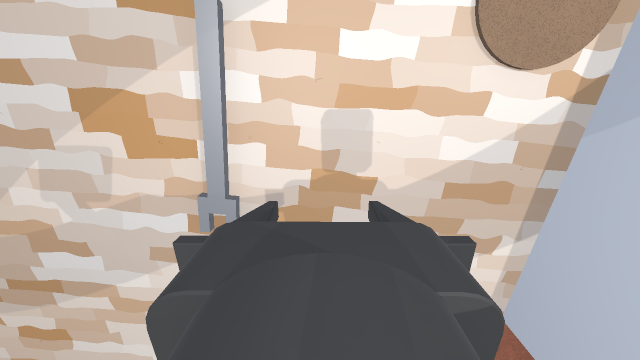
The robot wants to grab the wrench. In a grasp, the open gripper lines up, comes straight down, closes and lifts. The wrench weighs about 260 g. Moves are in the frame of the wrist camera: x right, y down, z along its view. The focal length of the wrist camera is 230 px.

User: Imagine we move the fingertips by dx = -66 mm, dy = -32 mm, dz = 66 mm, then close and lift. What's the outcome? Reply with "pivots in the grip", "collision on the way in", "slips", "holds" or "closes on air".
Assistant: collision on the way in
